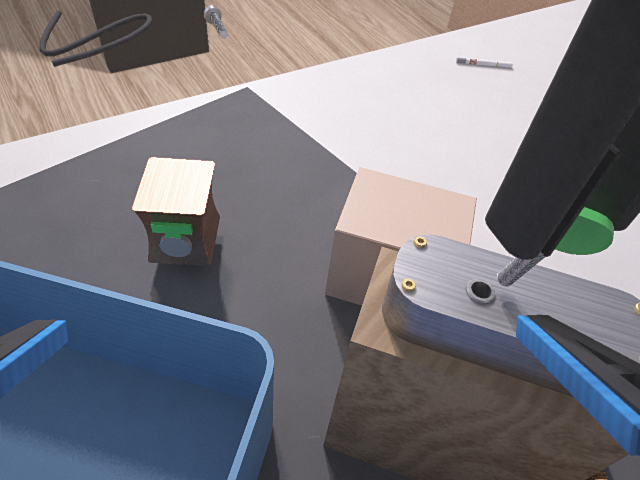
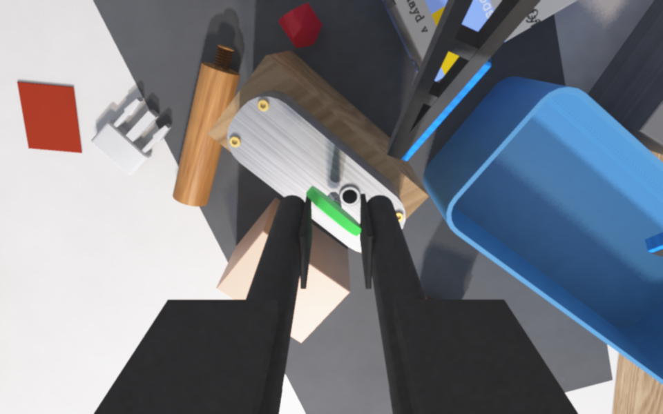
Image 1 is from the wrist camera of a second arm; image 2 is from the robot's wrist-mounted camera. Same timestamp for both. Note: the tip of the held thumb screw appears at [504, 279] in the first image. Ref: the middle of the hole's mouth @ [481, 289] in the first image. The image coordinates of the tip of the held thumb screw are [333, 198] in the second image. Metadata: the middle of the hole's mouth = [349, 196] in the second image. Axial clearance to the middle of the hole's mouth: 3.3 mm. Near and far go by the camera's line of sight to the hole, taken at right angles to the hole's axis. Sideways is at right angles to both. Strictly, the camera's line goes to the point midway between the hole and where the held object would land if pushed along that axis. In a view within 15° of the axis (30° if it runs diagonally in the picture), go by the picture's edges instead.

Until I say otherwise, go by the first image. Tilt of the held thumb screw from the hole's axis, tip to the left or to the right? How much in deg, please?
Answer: 10 degrees left

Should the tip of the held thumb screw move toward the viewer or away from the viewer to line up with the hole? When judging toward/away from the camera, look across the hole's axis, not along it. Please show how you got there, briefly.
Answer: The first image: tip at [504, 279], hole at [481, 289]
The second image: tip at [333, 198], hole at [349, 196]
Let g be the gap along the axis, d the offset away from the first image's camera, and s the offset to the right in the first image
s ≈ 3.9 mm
In the first image it looks 5.8 mm out along the axis: 0.65 g + 0.76 d - 0.01 s = 5.8
In the second image it looks -6.1 mm across the axis (right is positive): -0.89 d - 0.46 s = -6.1
Solving: g = 3.3 mm, d = 4.8 mm
=> Toward

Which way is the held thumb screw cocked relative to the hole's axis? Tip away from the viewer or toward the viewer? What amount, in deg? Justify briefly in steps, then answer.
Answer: Tip at [504, 279]
30 mm back along its center line: [563, 228]
If it were straight, that would be at [549, 206]
The difference has a component of 10.7 px toward the viewer
At about 2.76 px/mm, that's 10.7 / 2.76 = 3.9 mm
Its back end leans asin(3.9 / 30) = 7° that way, so its tip points away from the viewer
=> 7 degrees away
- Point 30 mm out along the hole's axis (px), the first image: [521, 220]
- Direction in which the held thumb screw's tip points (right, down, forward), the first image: [-0.15, 0.46, 0.87]
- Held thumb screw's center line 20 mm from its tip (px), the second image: [334, 206]
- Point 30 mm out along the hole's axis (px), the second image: [352, 228]
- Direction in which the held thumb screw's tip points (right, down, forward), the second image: [-0.02, -0.16, 0.99]
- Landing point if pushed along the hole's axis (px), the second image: [333, 195]
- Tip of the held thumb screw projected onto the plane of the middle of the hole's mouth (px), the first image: [500, 285]
